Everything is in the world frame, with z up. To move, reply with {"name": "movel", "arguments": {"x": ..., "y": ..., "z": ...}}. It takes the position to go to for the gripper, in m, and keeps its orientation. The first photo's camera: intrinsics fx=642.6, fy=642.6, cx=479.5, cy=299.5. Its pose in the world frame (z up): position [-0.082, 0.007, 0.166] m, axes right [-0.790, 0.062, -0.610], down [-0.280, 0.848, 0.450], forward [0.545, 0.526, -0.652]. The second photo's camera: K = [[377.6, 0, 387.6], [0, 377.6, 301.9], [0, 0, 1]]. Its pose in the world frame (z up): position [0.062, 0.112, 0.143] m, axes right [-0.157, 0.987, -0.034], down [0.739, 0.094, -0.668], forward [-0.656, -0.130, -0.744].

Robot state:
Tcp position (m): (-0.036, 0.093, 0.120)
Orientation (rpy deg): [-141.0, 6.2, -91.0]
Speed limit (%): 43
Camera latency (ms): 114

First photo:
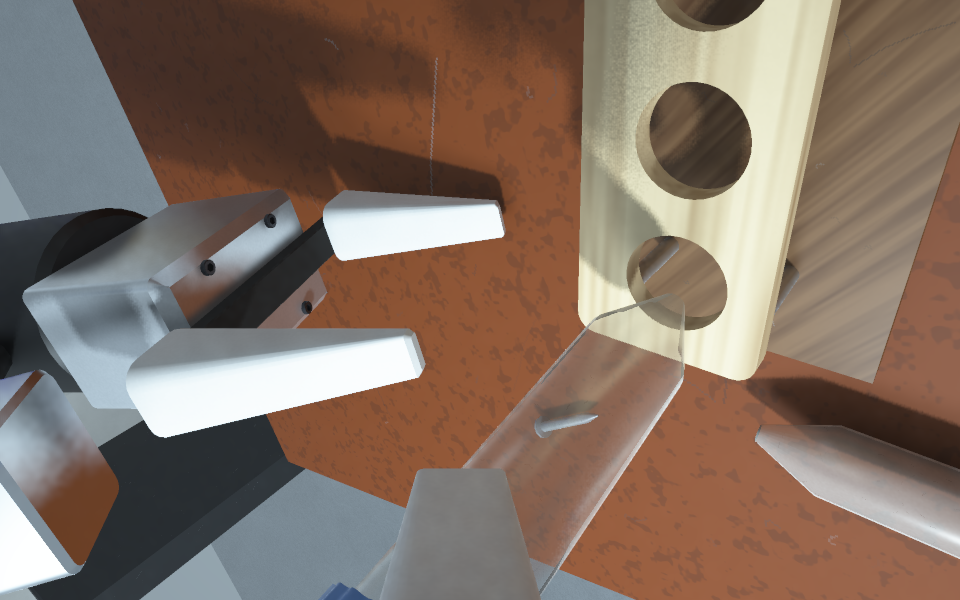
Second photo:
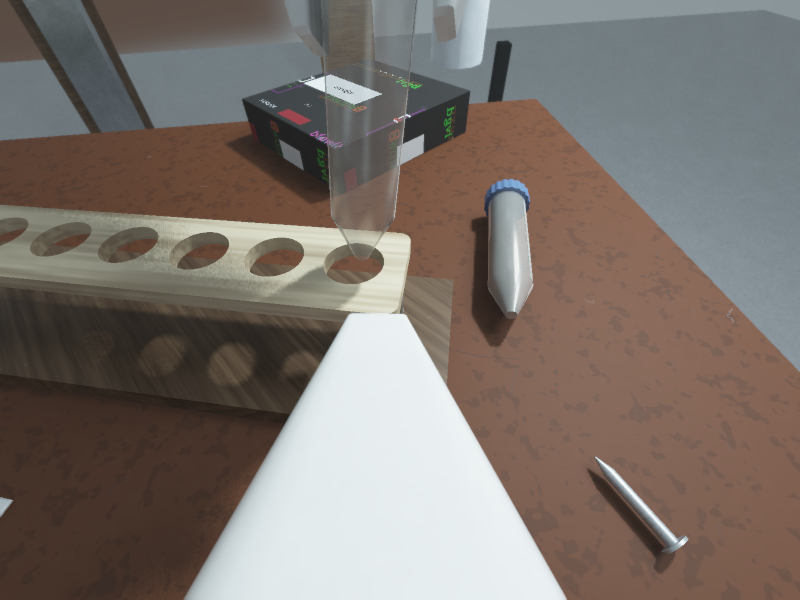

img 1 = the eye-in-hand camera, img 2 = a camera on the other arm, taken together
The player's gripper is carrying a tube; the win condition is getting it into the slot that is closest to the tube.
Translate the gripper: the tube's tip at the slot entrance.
{"name": "movel", "arguments": {"x": -0.035, "y": 0.090, "z": 0.117}}
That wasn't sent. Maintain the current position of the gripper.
{"name": "movel", "arguments": {"x": -0.036, "y": 0.093, "z": 0.120}}
